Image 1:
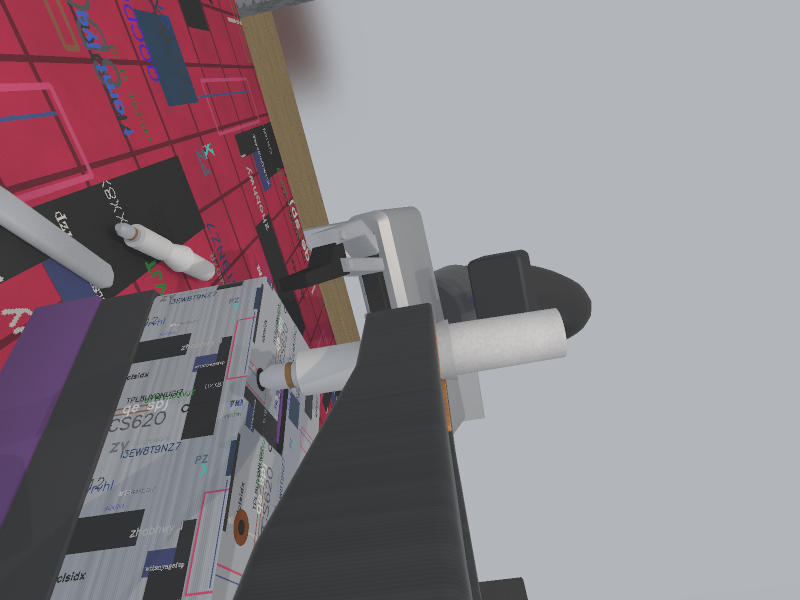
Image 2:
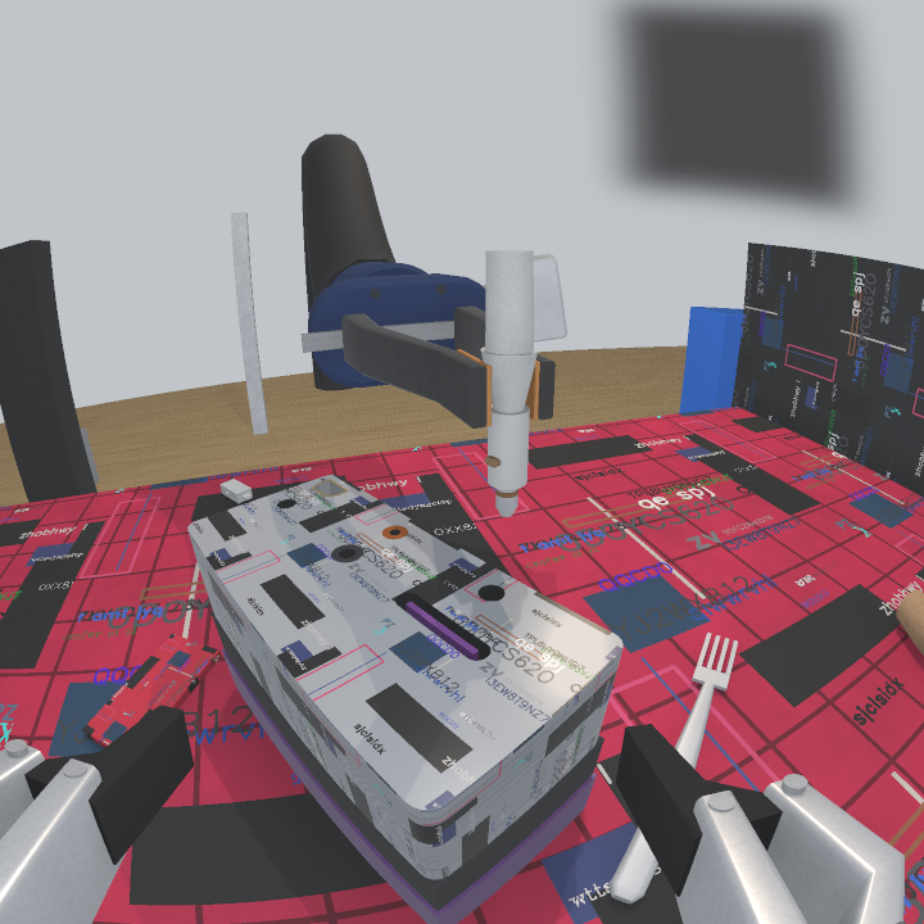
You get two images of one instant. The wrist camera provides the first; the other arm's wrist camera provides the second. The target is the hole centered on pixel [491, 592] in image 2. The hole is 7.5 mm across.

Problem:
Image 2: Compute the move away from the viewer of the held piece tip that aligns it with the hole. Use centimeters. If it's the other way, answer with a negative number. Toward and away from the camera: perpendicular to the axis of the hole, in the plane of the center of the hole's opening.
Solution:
-2.69
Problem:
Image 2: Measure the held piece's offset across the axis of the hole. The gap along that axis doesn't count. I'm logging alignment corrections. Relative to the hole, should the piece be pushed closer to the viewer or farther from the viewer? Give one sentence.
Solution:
It should be pushed closer to the viewer.
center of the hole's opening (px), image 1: (261, 379)
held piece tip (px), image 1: (262, 379)
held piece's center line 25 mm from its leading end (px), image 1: (348, 365)
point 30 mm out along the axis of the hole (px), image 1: (347, 365)
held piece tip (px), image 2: (506, 514)
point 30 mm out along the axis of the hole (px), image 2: (493, 503)
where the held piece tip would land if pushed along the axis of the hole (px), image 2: (505, 543)
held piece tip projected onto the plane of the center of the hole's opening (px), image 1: (223, 385)
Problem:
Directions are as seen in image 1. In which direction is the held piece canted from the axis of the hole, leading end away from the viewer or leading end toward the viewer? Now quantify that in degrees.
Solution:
0 degrees
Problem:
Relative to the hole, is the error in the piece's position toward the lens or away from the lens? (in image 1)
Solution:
Toward the lens
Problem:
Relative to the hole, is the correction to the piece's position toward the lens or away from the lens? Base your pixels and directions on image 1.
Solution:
Away from the lens
